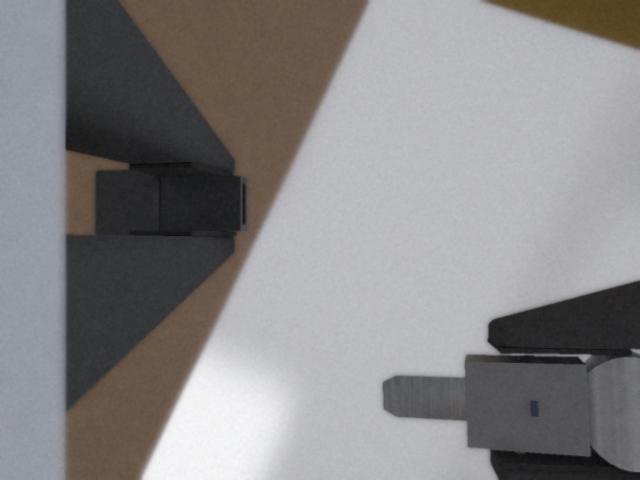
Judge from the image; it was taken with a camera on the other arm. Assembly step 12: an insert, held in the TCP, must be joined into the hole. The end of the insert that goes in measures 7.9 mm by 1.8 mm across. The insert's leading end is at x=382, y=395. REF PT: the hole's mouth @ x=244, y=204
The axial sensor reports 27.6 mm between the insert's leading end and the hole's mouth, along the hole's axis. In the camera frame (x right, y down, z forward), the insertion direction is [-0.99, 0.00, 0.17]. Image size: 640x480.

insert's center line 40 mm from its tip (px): x=613, y=405
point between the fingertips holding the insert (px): x=493, y=399
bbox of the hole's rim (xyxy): [242, 183, 245, 224]
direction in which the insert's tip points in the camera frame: [-0.96, 0.04, 0.29]
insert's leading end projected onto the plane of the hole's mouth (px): x=245, y=388
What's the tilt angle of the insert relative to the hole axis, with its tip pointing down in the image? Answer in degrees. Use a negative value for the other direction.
1
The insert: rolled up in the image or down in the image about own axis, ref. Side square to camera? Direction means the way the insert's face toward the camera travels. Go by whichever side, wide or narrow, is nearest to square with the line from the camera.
down
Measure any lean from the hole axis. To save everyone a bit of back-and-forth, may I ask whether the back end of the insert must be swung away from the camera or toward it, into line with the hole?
Away
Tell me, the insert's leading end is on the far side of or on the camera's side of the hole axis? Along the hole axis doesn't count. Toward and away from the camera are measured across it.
far side
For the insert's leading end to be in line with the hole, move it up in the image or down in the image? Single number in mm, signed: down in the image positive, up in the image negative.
-37
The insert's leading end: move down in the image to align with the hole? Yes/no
no
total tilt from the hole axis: 8 degrees
